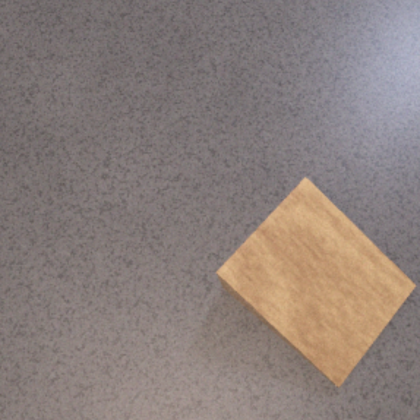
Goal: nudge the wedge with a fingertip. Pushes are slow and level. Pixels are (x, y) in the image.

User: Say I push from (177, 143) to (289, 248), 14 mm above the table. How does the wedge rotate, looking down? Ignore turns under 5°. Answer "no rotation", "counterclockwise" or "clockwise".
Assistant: no rotation
